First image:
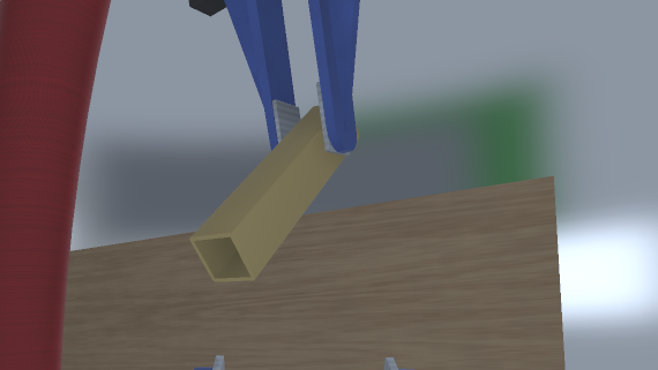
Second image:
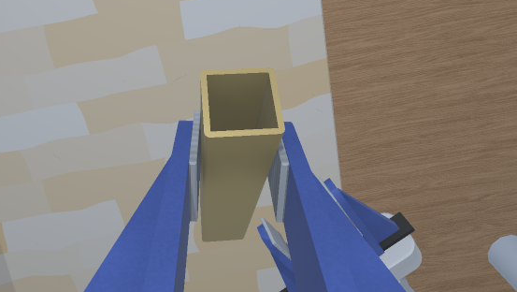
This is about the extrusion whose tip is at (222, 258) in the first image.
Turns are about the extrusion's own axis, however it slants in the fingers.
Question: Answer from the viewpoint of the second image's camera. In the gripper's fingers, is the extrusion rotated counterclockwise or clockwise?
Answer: Counterclockwise

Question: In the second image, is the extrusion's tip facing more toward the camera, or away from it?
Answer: Away

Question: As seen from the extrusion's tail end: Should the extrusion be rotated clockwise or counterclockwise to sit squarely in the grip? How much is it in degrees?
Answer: 5 degrees clockwise
